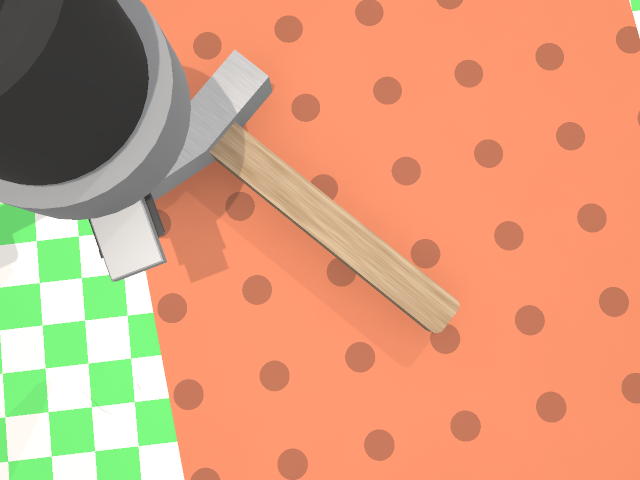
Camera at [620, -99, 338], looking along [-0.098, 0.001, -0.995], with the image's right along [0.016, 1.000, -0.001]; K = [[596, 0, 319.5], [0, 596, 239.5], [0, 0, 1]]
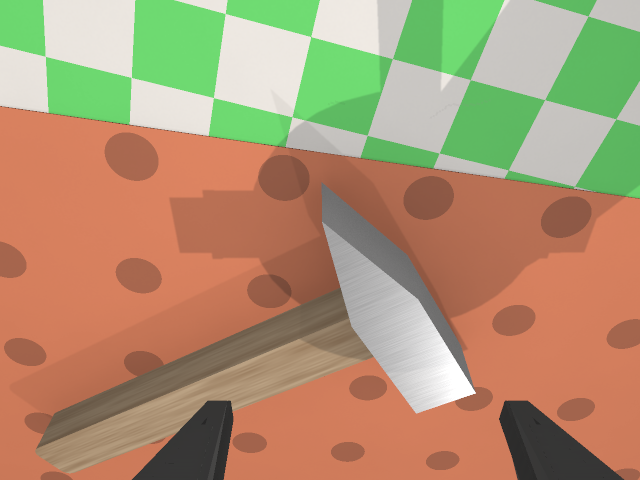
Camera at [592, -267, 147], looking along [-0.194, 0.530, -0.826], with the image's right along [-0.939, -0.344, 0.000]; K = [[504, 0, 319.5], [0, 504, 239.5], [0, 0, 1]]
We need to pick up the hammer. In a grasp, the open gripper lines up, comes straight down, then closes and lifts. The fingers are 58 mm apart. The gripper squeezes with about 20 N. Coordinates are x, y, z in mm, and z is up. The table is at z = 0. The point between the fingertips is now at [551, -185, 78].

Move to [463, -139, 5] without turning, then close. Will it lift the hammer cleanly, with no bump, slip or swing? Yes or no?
No
